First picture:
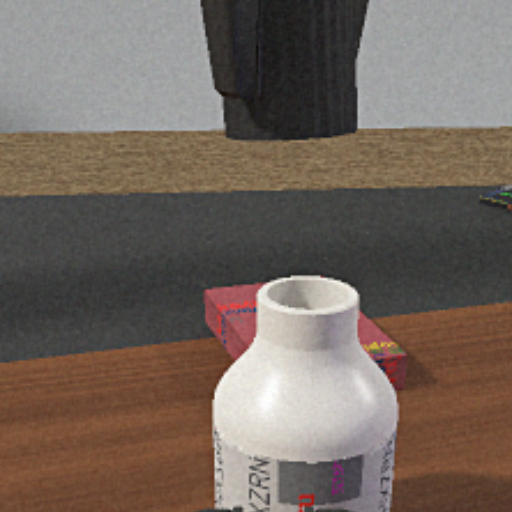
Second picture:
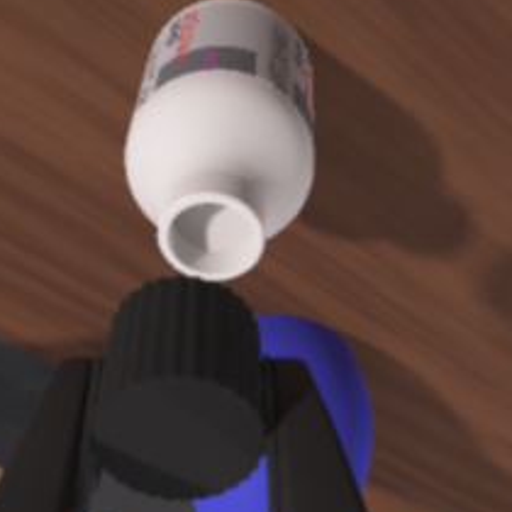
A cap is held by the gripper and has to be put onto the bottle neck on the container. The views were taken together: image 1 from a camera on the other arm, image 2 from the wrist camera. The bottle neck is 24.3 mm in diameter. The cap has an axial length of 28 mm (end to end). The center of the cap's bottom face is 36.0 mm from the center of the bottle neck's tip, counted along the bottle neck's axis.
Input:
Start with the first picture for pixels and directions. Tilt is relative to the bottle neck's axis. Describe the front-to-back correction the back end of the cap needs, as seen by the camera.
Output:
Leaning toward the camera
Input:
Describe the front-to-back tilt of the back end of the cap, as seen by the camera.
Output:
Leaning away from the camera
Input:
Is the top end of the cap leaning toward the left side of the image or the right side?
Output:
Left side
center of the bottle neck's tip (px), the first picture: [308, 293]
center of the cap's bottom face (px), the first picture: [291, 133]
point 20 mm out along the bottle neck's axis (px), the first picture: [310, 208]
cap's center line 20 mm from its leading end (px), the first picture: [286, 29]
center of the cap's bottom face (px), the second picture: [185, 339]
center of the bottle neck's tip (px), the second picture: [211, 239]
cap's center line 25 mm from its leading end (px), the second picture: [180, 429]
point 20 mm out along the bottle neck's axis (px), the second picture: [204, 298]
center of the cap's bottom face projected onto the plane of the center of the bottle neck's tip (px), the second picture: [200, 225]
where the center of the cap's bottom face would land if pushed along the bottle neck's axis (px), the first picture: [289, 293]
